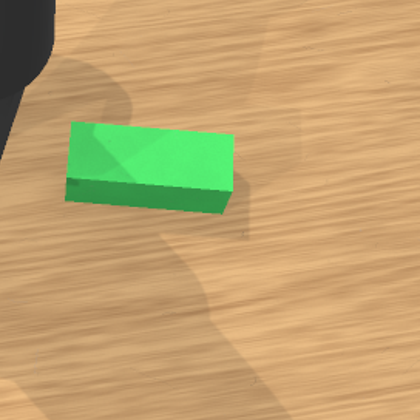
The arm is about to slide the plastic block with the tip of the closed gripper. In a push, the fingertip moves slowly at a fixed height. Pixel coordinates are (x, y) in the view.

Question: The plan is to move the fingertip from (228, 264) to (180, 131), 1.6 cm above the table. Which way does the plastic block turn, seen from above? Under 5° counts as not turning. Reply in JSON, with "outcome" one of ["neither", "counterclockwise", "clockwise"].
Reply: {"outcome": "counterclockwise"}
